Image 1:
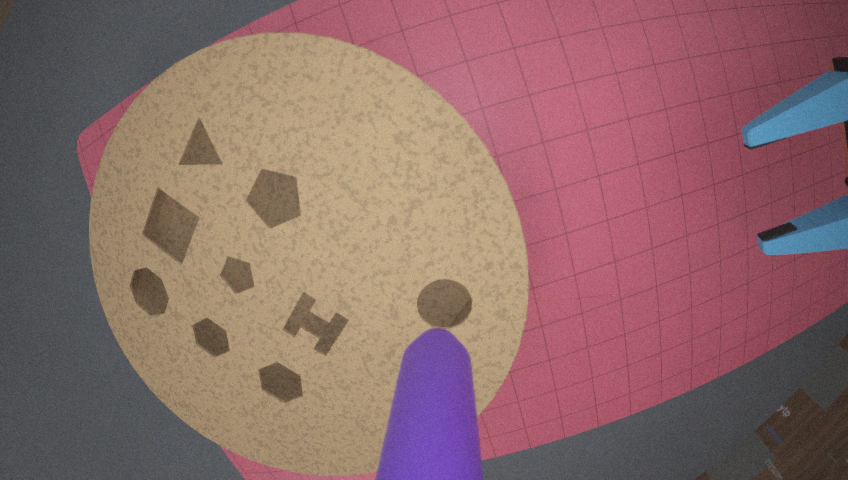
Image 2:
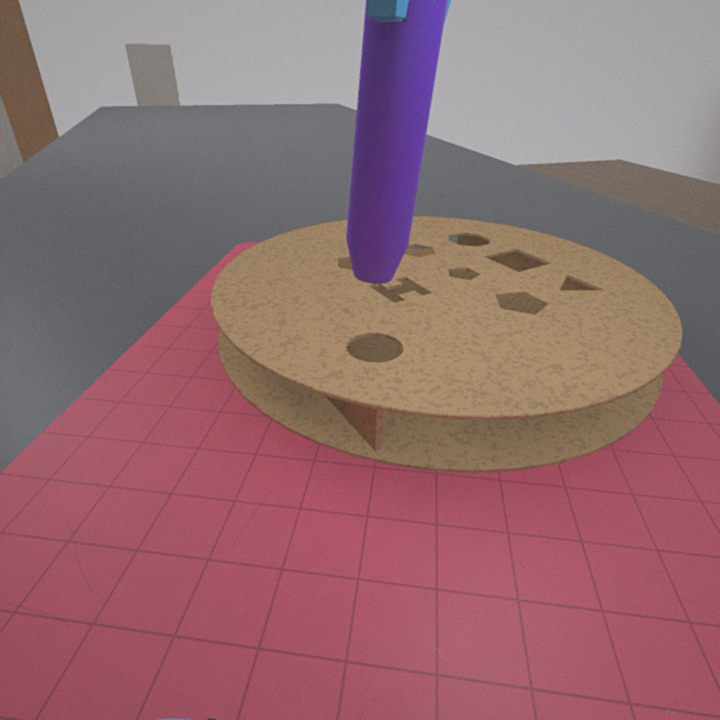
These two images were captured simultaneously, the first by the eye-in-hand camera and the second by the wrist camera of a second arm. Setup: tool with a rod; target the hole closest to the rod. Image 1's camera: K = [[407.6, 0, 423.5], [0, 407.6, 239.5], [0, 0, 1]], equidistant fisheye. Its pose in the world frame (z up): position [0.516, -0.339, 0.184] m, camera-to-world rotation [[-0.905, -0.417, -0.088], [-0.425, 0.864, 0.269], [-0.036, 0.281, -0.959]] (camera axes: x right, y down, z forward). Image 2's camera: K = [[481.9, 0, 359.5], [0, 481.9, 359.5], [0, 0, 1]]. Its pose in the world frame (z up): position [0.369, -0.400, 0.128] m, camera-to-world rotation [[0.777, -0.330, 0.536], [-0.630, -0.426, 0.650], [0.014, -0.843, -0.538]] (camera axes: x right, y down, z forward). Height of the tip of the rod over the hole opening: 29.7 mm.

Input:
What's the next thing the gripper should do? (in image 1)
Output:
Tilt the rod's back end 5 degrees away from the camera, pivoting on its leading end. Move the rod 3.0 mm right and 3.0 mm toward the camera. Then slide it straight in.
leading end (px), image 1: [437, 346]
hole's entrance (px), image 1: [444, 304]
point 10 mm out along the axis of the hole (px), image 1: [444, 315]
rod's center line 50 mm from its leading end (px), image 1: [432, 432]
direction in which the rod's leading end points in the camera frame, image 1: [0.05, -0.20, 0.98]
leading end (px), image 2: [373, 275]
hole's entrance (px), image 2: [374, 347]
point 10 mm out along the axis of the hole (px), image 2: [375, 325]
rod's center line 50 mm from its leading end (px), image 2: [390, 133]
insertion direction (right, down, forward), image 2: [-0.01, 0.84, 0.54]
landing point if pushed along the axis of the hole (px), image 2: [371, 342]
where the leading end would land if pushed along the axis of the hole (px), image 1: [437, 310]
